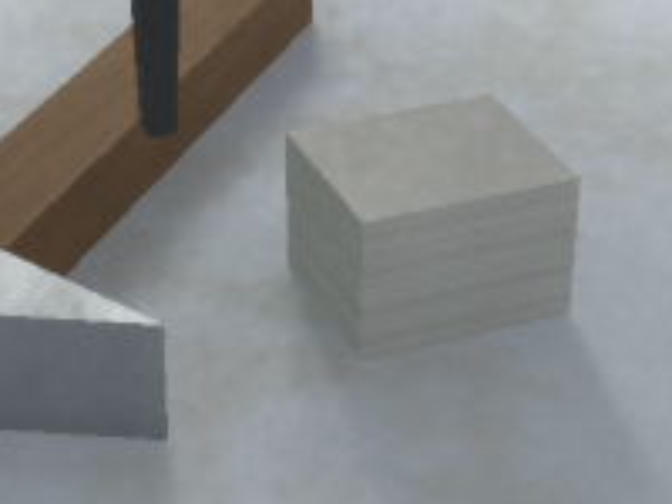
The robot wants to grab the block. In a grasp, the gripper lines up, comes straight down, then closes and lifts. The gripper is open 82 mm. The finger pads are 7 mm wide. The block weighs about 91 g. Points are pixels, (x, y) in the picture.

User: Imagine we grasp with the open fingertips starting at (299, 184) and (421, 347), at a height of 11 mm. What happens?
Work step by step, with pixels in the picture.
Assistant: Way in: clear.
The fingers overlap it by 26 mm from their tips.
Width at the pads: 46 mm
Once gripped, the pads press on it head-on.
Weight: about 91 g
Center of mass: (428, 223), 19 mm horizontally from the middle of where it's gripped
The pads can hold that.
Answer: It's held firmly, and lifts cleanly.
